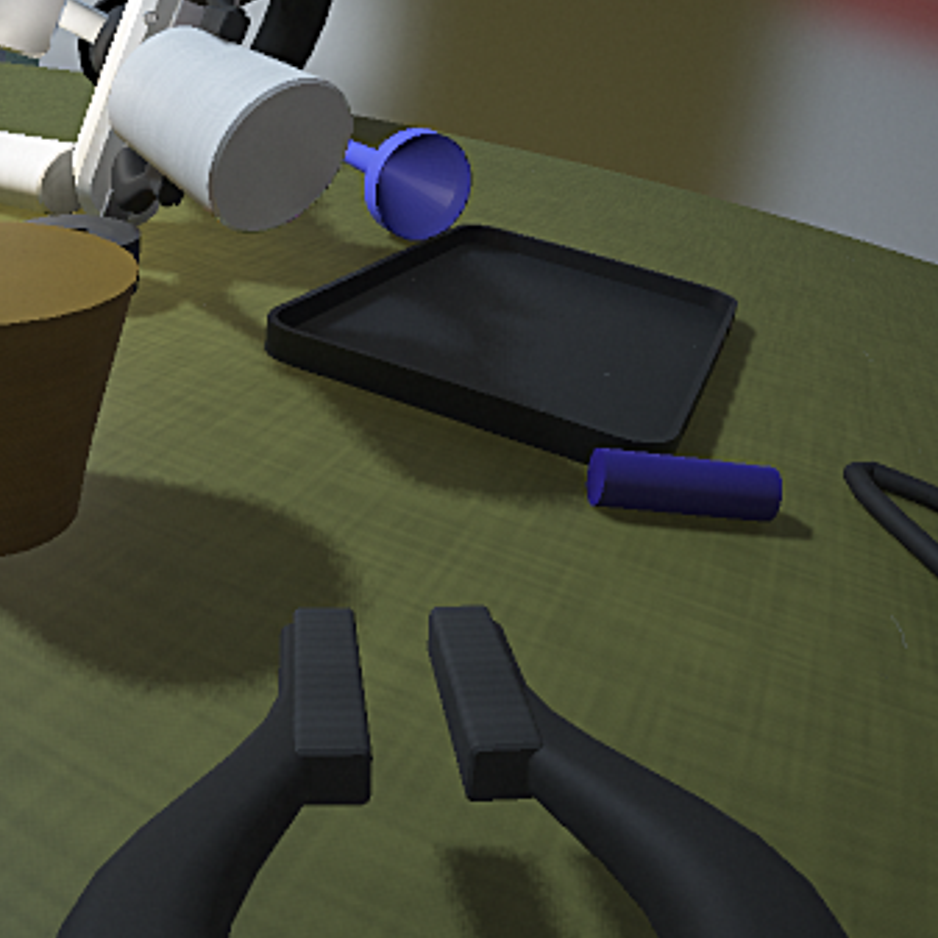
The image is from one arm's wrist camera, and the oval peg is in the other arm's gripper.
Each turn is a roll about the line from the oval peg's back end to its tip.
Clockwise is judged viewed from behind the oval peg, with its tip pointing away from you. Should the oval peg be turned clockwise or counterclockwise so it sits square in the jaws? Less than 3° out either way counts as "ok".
Clockwise
